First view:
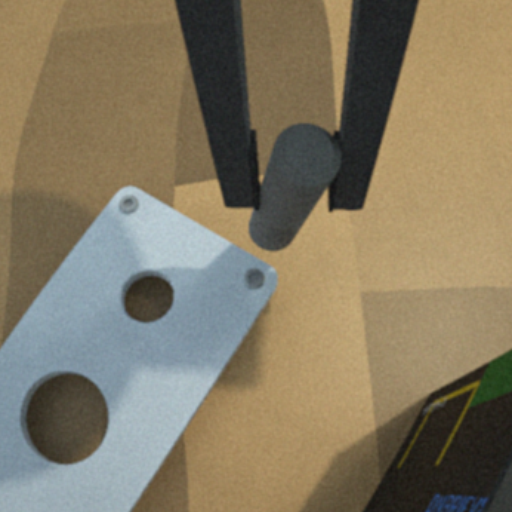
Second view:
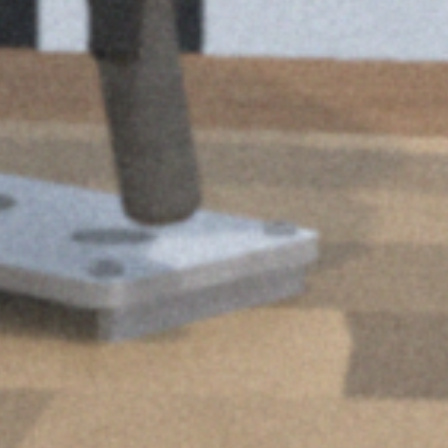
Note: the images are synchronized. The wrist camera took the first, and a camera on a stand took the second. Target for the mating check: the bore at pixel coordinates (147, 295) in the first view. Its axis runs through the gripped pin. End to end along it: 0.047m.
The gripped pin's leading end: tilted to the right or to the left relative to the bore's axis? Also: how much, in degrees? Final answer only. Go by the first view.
left, 4 degrees
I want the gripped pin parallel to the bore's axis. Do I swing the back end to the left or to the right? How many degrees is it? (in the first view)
left, 4 degrees
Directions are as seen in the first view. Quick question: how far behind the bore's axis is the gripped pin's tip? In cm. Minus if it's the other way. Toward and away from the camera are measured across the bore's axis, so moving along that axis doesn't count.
0.65
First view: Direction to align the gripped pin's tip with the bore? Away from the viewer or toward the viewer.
toward
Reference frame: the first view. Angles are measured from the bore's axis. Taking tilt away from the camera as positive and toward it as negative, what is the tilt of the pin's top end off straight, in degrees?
-10°
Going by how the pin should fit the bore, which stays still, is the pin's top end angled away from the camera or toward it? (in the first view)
The top end is angled 10 degrees toward the camera.
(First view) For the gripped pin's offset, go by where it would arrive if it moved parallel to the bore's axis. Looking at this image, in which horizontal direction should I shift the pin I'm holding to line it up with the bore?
To the left.
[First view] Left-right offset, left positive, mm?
-33.5 mm
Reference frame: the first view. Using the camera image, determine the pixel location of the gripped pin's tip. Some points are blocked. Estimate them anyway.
(271, 230)
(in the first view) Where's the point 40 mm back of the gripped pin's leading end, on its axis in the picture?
(301, 167)
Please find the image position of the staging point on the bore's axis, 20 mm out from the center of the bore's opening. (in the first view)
(130, 266)
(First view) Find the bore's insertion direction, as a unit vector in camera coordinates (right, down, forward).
[-0.04, 0.40, 0.91]
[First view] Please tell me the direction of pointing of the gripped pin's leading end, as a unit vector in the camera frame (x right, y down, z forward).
[-0.14, 0.25, 0.96]
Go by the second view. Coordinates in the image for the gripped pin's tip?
(165, 218)
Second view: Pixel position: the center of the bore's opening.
(112, 235)
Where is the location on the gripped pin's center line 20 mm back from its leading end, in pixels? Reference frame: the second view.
(142, 84)
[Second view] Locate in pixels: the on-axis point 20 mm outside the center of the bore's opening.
(113, 109)
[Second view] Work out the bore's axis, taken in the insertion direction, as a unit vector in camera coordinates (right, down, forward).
[-0.04, 0.98, 0.18]
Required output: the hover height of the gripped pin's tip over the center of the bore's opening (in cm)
0.95 cm
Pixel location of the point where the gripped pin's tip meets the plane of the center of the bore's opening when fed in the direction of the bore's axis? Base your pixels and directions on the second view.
(164, 283)
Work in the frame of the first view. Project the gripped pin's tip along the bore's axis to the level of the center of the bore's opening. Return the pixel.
(270, 245)
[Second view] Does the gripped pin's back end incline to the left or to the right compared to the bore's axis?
left
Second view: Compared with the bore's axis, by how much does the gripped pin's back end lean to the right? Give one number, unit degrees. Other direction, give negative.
-10
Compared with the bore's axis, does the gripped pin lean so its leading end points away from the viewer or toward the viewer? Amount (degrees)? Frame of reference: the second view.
away, 4 degrees
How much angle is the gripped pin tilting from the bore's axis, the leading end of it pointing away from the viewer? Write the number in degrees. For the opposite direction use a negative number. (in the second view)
4
